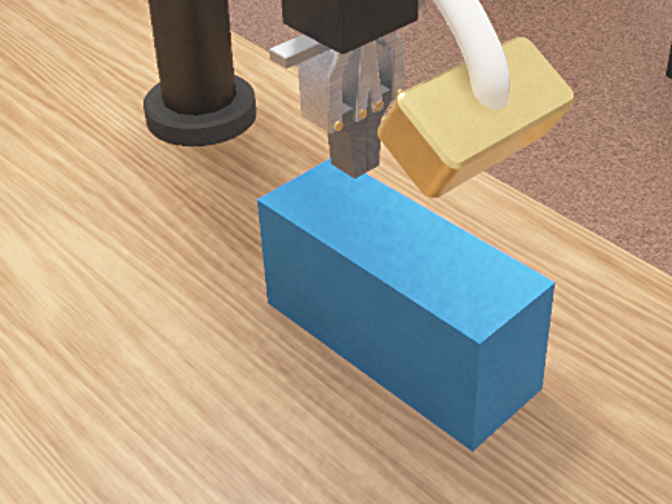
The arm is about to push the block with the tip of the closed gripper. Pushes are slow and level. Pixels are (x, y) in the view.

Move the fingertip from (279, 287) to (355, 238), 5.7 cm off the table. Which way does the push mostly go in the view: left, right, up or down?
right

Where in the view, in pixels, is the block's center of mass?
(399, 293)

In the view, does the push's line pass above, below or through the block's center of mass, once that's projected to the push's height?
Above it

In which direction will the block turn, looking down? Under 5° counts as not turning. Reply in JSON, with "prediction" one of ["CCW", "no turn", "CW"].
{"prediction": "CW"}
